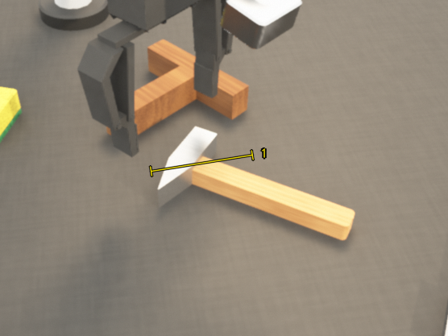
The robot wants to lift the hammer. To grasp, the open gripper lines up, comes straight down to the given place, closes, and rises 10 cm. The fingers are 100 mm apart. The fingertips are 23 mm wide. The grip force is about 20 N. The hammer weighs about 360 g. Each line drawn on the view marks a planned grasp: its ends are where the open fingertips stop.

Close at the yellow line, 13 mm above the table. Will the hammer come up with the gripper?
Yes
